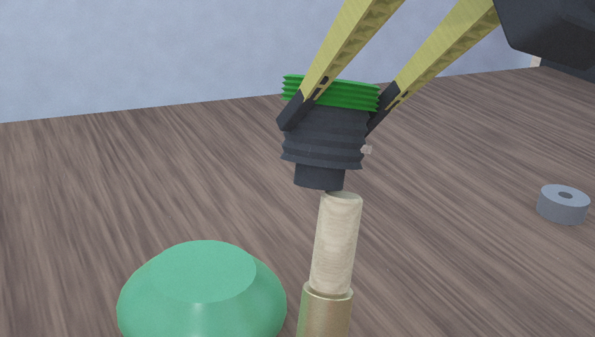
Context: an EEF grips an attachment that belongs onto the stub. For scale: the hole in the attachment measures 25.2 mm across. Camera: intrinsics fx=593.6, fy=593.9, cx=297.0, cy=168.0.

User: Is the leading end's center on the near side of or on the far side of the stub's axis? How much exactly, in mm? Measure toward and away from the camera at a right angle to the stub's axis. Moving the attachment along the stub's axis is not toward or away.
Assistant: Can't tell exactly from this view: probably between 3.0 mm to the far side and 15.0 mm to the far side. A closer look or another angle would help.
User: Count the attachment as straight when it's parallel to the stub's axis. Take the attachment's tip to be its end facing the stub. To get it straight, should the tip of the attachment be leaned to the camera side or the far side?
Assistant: Lean it 5° to the far side.
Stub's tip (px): (342, 194)
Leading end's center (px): (318, 186)
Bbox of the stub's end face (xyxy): [325, 189, 360, 199]
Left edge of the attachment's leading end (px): (293, 183)
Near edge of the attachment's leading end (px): (317, 189)
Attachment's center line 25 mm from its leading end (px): (323, 144)
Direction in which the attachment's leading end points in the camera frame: [-0.13, 0.99, 0.11]
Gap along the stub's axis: 1.4 mm
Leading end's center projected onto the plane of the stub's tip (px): (317, 188)
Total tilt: 5°
